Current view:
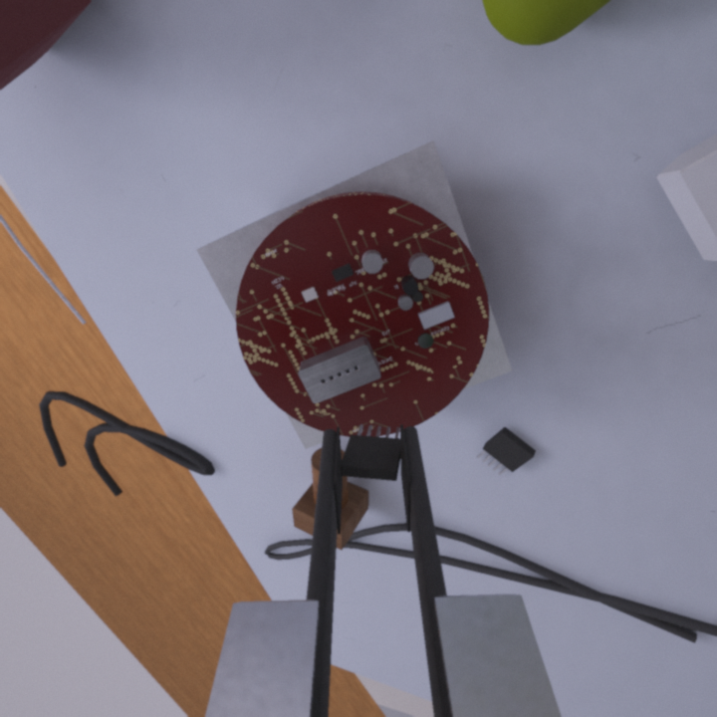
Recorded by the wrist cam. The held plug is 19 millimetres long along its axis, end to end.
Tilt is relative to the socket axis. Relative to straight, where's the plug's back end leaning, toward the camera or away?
It's leaning away from the camera.
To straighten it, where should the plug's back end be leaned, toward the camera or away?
It should be leaned toward the camera.
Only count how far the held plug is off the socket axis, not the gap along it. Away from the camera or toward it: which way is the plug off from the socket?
away
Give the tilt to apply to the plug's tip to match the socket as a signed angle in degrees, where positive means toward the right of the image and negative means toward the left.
-11°
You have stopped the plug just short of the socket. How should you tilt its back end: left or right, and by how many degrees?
Right, 11°
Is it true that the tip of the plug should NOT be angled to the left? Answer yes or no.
no
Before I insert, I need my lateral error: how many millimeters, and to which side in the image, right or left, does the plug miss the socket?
11.1 mm, right
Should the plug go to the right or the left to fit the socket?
It should go to the left.
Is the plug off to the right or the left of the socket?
It's off to the right.
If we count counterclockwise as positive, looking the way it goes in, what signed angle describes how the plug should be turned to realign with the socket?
21°
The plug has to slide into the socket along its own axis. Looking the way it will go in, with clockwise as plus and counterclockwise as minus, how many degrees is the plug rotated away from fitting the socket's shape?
+21°
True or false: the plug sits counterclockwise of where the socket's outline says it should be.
False.
